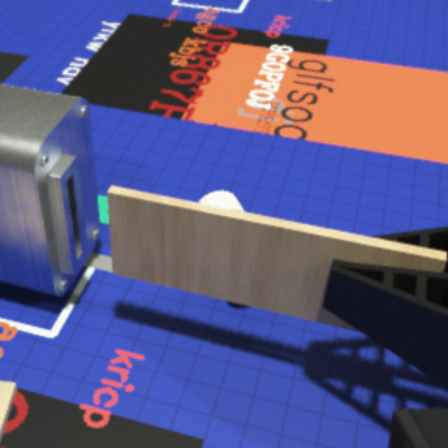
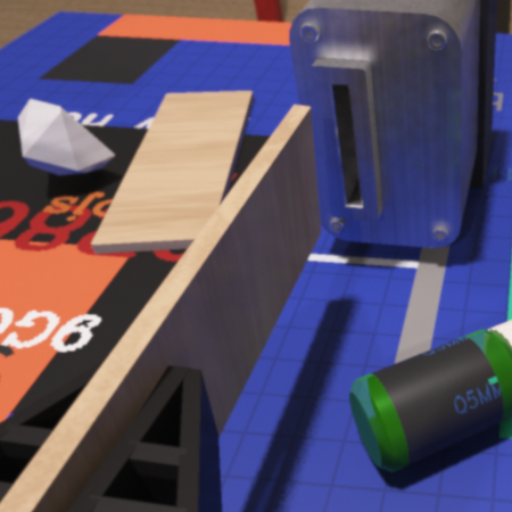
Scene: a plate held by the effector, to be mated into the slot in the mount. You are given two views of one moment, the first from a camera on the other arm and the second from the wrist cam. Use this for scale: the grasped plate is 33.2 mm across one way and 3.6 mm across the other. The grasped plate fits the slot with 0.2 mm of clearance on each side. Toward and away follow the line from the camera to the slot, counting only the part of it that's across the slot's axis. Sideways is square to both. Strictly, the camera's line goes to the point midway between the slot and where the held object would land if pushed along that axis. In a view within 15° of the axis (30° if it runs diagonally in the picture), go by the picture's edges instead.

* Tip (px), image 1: x=111, y=231
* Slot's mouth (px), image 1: x=75, y=218
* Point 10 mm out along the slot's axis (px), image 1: x=102, y=224
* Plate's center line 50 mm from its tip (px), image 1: x=263, y=264
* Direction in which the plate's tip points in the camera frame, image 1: [-0.94, -0.21, 0.26]
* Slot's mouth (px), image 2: x=347, y=149
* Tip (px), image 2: x=309, y=172
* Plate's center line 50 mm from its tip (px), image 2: x=222, y=319
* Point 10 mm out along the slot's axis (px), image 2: x=336, y=170
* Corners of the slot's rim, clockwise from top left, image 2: x=331, y=85, x=348, y=86, x=361, y=206, x=346, y=205
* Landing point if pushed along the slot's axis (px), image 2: x=327, y=139
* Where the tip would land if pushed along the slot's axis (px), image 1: x=68, y=221
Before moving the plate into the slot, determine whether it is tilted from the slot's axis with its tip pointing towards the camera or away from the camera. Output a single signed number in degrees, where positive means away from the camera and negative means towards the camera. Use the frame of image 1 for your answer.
1
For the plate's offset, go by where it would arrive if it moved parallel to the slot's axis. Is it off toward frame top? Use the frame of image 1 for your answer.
No
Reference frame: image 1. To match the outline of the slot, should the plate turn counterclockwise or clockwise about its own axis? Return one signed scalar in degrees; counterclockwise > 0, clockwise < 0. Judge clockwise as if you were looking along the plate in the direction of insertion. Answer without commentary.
3
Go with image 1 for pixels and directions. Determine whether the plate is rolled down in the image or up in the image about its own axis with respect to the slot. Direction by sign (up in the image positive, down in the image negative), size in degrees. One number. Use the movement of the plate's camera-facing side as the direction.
3
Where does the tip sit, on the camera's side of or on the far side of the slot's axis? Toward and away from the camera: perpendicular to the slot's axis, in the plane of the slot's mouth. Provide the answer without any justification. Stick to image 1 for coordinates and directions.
Camera's side
